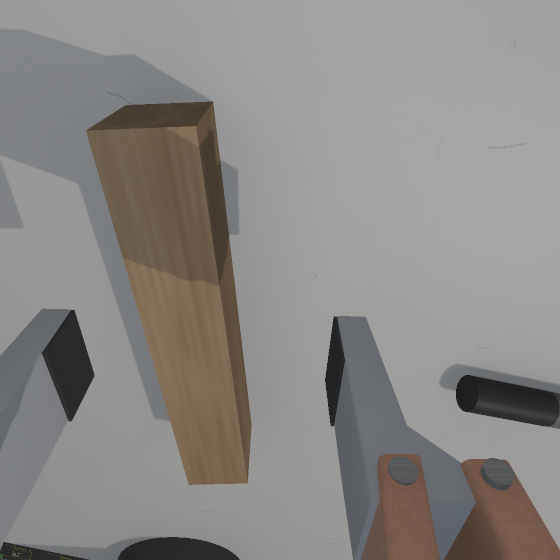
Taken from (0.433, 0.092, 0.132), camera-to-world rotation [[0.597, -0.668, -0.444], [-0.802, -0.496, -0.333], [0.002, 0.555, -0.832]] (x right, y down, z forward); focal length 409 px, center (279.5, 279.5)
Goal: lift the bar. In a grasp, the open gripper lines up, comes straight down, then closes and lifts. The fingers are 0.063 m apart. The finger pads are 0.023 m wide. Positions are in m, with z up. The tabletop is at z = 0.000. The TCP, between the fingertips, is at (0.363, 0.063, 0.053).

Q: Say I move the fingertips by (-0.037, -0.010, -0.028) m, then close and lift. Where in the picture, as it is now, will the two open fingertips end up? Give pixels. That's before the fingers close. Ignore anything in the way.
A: (102, 364) and (275, 368)

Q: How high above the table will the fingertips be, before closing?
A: 0.025 m

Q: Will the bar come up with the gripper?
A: Yes.
